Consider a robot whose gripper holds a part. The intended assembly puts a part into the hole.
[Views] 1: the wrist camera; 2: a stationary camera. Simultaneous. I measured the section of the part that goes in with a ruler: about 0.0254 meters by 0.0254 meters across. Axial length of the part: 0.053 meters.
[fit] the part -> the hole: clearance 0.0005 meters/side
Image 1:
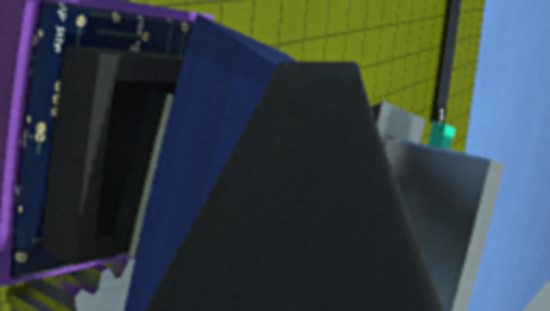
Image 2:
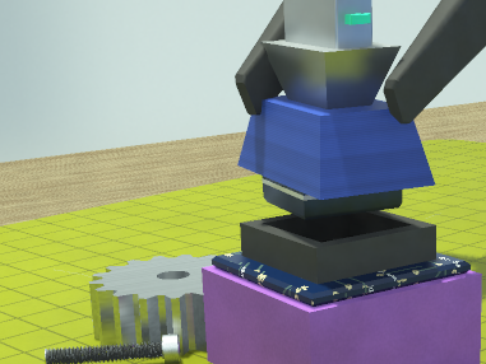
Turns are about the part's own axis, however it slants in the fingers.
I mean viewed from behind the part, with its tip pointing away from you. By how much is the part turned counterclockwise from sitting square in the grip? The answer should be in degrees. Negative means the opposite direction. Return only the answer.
-32
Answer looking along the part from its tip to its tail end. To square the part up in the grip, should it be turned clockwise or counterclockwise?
clockwise
